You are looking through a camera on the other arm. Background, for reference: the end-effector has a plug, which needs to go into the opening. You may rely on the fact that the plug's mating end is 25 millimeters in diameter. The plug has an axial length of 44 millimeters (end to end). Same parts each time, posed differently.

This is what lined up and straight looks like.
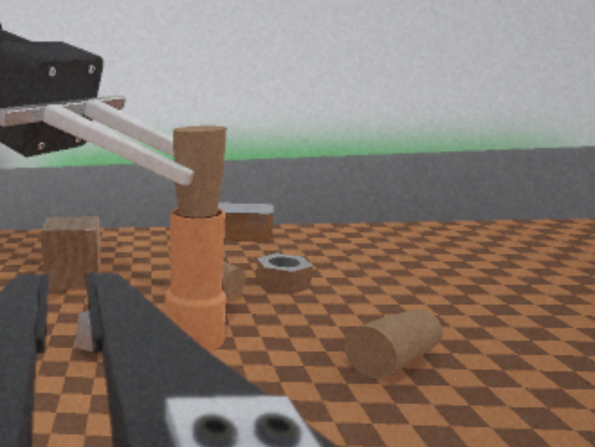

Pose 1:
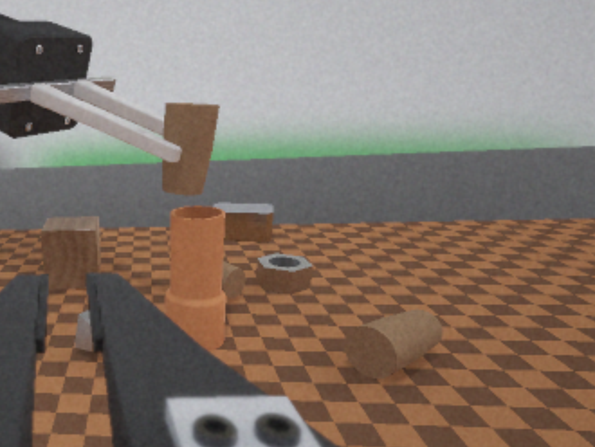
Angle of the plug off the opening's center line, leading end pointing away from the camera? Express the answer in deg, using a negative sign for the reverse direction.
-2
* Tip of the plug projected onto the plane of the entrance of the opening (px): (181, 214)
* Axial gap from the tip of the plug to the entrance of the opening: 12.7 mm

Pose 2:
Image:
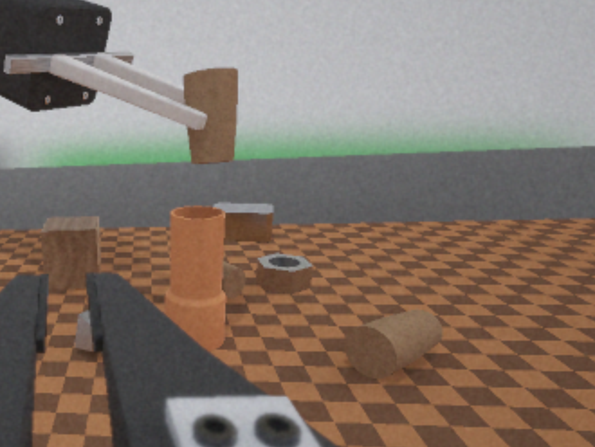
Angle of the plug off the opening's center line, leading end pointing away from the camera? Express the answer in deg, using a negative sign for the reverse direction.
-11
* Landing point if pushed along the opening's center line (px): (210, 214)
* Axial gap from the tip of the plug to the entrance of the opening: 26.9 mm

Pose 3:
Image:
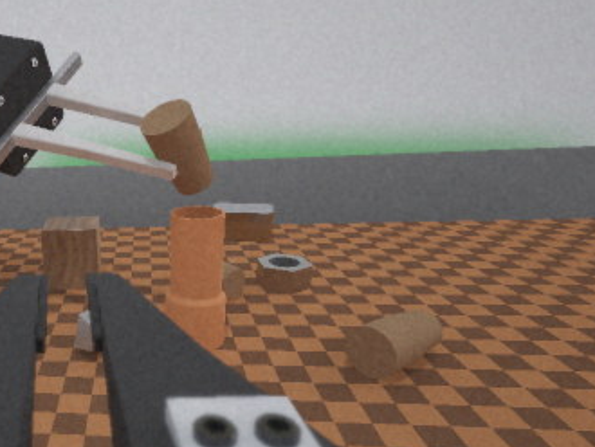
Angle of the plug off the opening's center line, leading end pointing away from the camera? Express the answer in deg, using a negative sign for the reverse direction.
28
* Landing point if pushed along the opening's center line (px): (194, 208)
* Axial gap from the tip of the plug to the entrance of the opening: 15.2 mm

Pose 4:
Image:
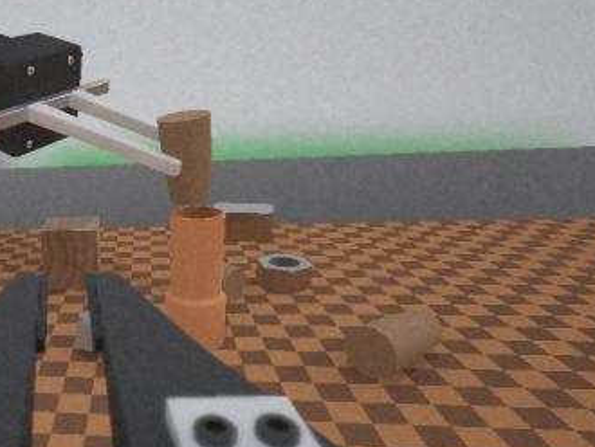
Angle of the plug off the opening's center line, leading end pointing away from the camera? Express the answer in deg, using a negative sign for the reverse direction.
6
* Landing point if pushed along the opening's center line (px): (190, 211)
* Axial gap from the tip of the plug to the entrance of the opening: 7.4 mm

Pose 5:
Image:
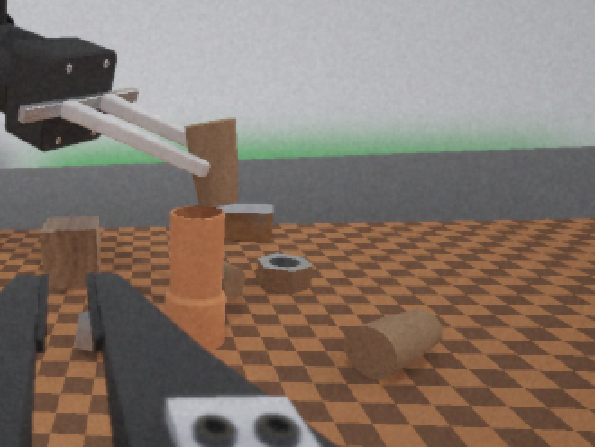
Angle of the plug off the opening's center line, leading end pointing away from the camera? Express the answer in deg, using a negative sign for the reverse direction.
-3
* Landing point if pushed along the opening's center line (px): (218, 206)
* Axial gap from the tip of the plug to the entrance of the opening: 2.0 mm

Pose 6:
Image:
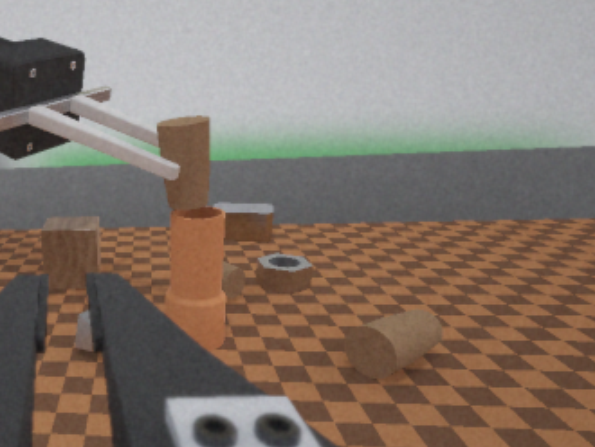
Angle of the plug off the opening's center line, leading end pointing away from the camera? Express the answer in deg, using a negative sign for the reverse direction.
4
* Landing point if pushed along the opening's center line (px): (188, 212)
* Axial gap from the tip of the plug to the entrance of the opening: 4.6 mm

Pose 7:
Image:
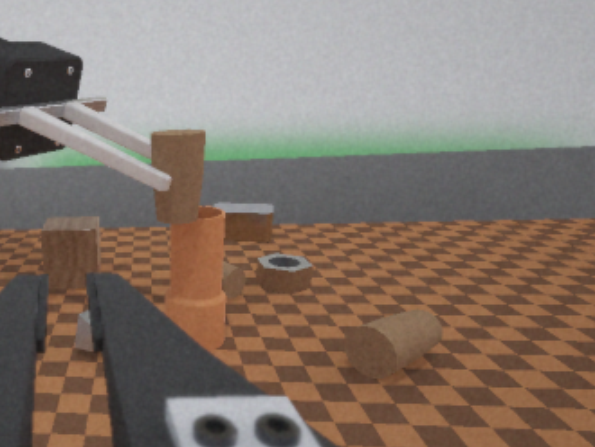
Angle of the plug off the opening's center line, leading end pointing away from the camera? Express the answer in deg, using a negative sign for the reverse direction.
-1
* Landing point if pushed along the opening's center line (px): (177, 219)
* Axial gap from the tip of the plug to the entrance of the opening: 0.3 mm
